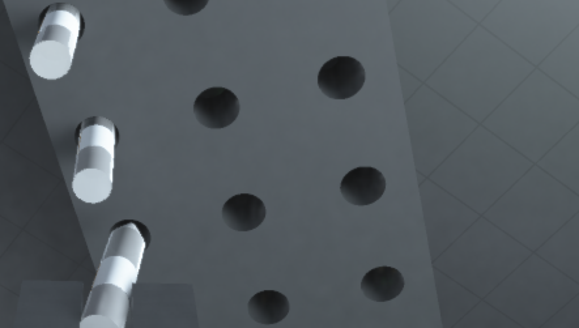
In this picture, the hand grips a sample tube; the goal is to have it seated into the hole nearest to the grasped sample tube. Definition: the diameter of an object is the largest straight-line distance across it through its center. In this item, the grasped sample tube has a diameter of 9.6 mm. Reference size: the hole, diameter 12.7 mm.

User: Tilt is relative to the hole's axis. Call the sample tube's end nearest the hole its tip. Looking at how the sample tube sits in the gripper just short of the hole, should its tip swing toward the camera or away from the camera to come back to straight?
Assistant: Its tip should swing 6° toward the camera.
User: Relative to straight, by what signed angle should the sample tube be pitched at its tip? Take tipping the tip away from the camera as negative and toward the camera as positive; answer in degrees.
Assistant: +6°
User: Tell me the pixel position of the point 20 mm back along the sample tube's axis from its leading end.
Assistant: (119, 266)
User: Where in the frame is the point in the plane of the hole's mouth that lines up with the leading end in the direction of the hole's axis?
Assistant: (131, 211)
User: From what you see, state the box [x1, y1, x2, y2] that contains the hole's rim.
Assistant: [107, 219, 150, 256]
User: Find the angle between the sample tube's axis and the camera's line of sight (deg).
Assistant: 30
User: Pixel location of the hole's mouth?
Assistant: (129, 237)
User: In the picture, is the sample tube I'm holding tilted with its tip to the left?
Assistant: No
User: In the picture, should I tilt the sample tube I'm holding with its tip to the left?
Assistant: Yes
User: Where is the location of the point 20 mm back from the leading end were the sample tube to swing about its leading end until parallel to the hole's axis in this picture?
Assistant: (131, 274)
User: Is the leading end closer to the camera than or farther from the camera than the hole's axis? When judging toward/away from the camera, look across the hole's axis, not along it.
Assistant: Closer
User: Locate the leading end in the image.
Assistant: (131, 227)
